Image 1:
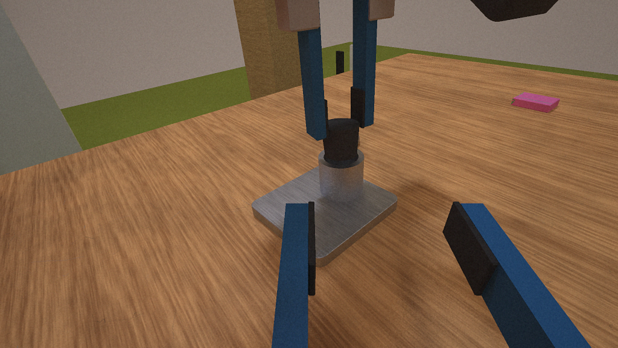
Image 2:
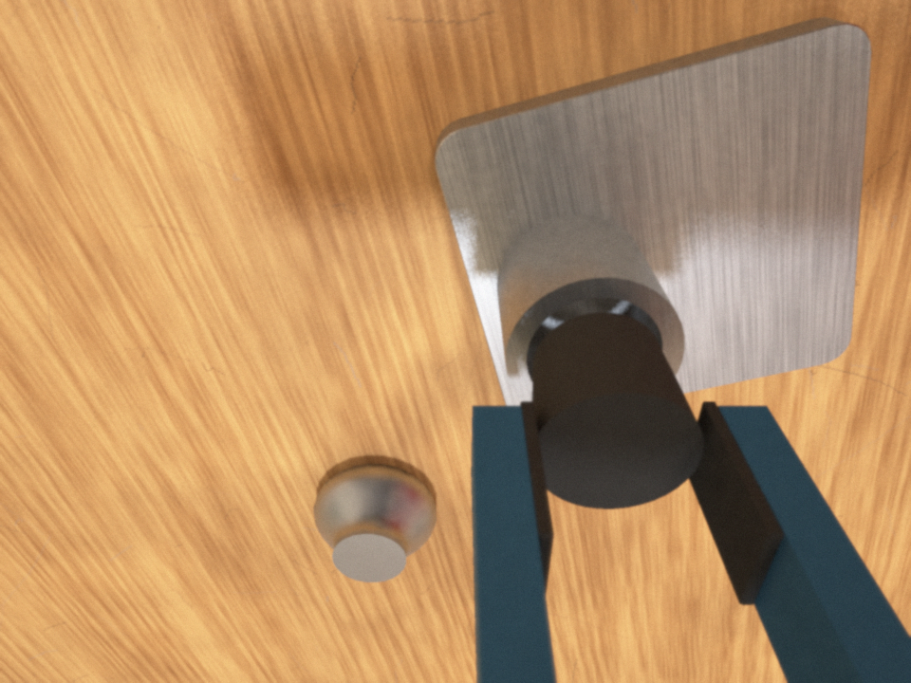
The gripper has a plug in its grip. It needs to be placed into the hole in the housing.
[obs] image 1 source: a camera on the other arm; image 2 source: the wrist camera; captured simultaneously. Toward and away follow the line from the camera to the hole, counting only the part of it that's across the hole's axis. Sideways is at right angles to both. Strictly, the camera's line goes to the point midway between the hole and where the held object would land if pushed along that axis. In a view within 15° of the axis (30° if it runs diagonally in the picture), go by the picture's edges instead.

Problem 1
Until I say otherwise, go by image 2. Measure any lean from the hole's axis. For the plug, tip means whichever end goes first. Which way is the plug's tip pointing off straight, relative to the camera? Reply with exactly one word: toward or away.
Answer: toward
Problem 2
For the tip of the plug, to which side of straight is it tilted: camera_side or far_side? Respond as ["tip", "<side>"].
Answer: ["tip", "camera_side"]
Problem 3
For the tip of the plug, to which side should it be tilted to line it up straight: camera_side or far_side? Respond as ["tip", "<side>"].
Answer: ["tip", "far_side"]
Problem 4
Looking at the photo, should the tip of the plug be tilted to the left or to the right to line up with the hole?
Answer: To the left.
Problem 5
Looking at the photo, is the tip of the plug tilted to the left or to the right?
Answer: To the right.
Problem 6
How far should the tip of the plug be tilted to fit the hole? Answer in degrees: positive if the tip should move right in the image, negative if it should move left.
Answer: -4°
